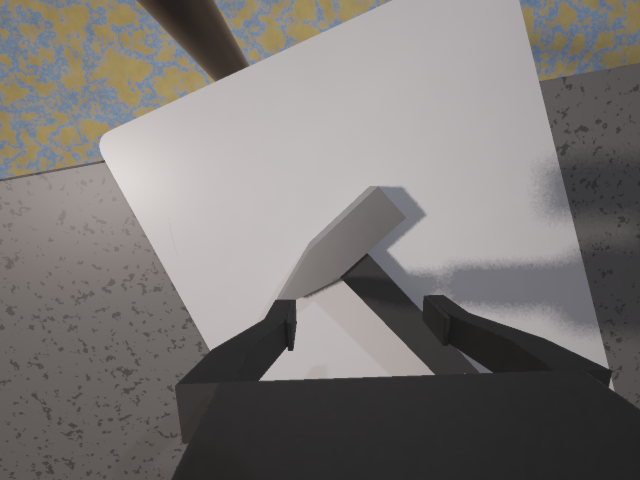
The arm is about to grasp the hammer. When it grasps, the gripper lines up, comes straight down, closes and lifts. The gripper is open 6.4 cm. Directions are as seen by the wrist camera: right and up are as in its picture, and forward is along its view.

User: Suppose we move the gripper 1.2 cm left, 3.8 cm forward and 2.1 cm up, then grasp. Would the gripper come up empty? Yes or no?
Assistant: No

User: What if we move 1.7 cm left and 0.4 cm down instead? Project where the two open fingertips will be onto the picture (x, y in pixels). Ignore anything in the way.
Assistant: [262, 320] and [388, 316]

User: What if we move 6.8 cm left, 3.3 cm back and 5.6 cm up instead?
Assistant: [114, 188] and [280, 185]

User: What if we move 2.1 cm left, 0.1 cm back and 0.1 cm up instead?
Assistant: [253, 311] and [381, 307]

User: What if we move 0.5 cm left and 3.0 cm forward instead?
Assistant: [292, 299] and [397, 296]
